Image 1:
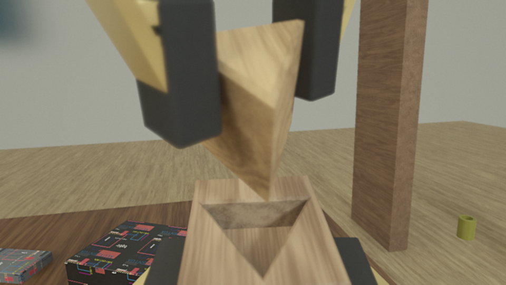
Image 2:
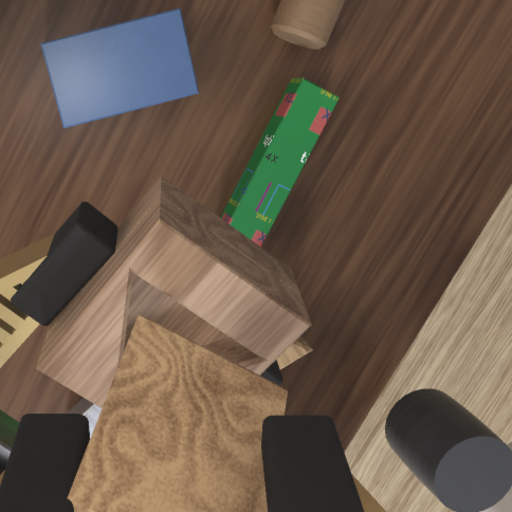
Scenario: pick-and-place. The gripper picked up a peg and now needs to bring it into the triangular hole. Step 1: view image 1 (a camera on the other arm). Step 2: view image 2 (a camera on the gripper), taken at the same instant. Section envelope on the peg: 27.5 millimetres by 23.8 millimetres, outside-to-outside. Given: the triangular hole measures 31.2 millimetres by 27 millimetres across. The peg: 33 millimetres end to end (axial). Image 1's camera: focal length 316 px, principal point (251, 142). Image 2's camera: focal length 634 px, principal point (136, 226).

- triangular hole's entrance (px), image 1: (257, 220)
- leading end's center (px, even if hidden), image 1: (252, 154)
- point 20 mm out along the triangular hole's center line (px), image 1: (256, 155)
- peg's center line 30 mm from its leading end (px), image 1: (250, 61)
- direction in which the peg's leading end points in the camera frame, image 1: [0.01, 0.64, 0.77]
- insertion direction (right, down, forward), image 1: [0.01, 0.89, 0.45]
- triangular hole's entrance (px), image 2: (169, 348)
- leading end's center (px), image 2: (194, 369)
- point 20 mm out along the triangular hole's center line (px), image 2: (169, 417)
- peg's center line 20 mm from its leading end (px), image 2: (163, 477)
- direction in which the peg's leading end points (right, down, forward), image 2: [0.29, -0.65, 0.70]
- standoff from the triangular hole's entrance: 15.6 mm
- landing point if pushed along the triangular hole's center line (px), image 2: (191, 319)
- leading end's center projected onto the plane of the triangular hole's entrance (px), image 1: (252, 202)
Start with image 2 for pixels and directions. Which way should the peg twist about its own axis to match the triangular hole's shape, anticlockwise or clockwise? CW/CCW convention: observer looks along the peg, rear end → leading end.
clockwise
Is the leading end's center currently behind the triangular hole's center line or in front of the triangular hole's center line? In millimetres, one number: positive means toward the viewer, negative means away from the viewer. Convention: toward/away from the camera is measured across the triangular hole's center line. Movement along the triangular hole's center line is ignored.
6.7
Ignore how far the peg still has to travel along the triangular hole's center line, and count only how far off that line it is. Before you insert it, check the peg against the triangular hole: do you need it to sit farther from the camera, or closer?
Farther
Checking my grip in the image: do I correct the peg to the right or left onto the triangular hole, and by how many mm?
Left, 4.4 mm
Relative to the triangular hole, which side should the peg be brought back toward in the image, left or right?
Left
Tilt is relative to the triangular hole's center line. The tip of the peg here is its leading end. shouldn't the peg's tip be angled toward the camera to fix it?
no
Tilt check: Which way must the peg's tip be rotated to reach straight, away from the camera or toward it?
The tip must be rotated 18° away from the camera.
